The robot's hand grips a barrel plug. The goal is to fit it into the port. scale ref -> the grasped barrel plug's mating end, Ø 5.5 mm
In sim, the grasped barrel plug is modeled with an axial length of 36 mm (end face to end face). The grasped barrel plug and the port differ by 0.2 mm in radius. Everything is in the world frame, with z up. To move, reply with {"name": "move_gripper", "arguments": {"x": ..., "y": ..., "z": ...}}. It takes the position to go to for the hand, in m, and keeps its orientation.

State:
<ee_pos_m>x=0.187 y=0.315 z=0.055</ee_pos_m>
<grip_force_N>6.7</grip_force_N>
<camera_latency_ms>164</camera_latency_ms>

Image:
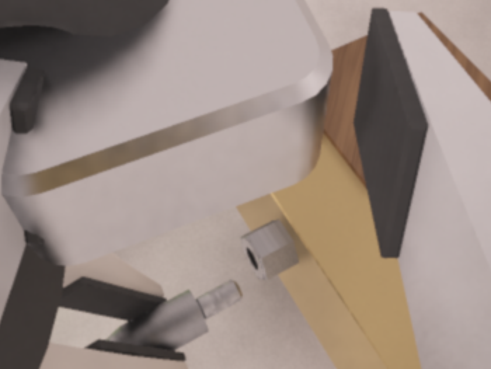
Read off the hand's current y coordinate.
0.315 m
